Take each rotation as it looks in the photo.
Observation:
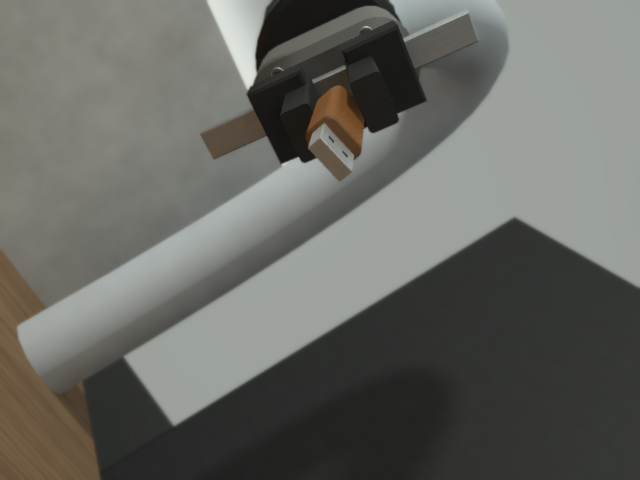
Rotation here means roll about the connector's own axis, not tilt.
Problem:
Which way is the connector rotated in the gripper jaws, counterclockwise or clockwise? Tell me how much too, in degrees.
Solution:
counterclockwise, 18 degrees

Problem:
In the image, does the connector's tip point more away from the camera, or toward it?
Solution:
toward
